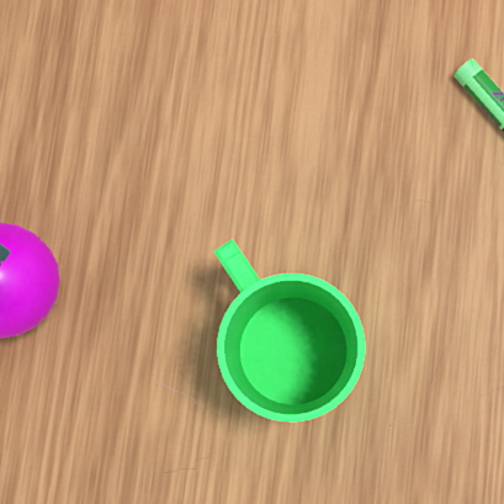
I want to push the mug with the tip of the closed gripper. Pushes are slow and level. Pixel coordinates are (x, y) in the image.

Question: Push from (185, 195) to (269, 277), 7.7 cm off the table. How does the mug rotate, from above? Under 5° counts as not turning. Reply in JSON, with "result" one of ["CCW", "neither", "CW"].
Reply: {"result": "CW"}
